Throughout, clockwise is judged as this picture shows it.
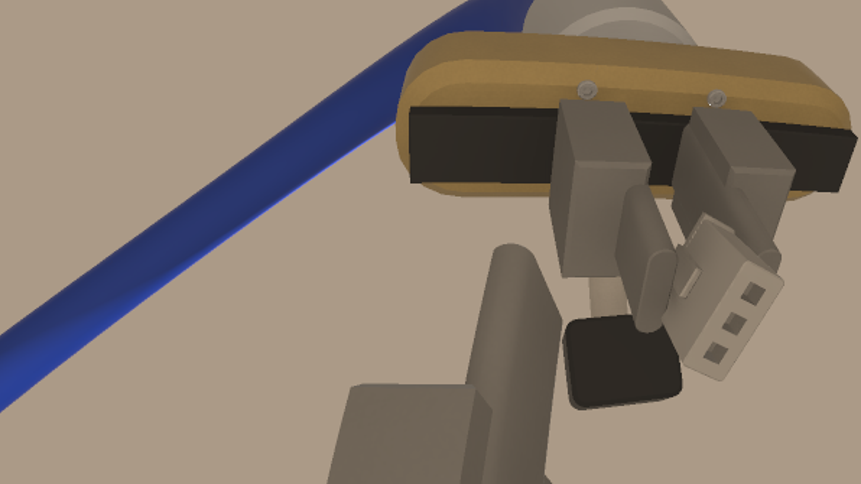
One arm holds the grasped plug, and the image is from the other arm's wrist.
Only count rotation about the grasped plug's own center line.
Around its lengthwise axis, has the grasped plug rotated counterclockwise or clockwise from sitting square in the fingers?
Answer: clockwise

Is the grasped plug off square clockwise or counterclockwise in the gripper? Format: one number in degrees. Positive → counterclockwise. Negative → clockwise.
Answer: -26
